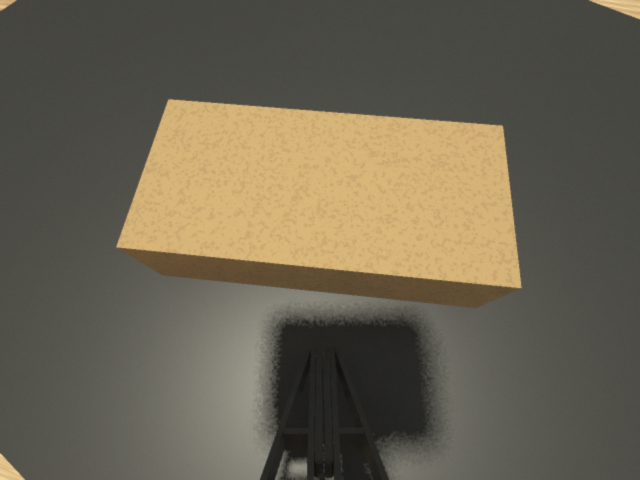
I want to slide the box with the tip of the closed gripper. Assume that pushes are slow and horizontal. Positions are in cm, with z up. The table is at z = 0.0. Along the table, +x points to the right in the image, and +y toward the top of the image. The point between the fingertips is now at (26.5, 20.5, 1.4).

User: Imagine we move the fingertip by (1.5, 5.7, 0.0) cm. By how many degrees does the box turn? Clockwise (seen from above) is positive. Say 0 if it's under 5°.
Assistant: -25
